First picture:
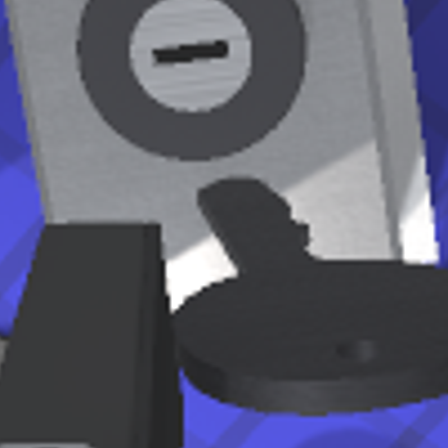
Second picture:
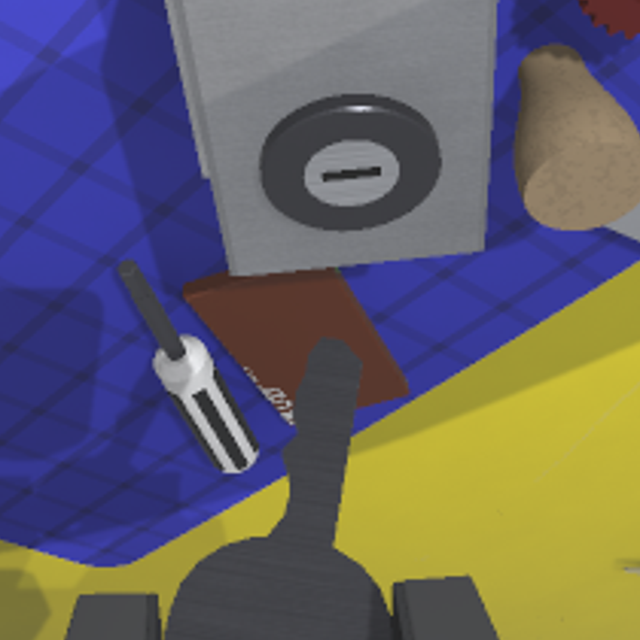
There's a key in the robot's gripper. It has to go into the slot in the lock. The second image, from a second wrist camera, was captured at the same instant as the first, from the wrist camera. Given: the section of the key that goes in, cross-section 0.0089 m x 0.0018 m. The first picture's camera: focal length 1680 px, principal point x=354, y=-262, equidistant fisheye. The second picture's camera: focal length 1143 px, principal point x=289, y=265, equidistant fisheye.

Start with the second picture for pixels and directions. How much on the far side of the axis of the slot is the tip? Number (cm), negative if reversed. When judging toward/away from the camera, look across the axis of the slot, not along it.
-0.6

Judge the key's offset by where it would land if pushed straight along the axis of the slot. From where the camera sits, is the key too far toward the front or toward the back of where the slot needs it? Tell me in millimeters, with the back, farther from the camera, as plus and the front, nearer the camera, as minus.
-6 mm

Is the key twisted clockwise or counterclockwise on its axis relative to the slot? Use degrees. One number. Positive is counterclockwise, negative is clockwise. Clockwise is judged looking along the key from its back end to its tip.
-5

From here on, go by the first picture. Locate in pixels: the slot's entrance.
x=191, y=53

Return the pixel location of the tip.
x=235, y=185

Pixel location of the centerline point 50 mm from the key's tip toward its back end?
x=363, y=367

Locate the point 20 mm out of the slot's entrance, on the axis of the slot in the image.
x=180, y=97

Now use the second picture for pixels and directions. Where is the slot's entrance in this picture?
x=351, y=174

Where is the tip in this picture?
x=331, y=341

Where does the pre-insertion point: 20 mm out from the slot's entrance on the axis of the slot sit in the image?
x=364, y=274

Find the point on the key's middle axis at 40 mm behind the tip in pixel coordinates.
x=280, y=626

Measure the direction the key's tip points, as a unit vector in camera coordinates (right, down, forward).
[0.16, -0.79, 0.59]

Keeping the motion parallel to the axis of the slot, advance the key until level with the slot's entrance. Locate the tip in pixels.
x=312, y=151

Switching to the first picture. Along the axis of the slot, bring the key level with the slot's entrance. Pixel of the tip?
x=243, y=92
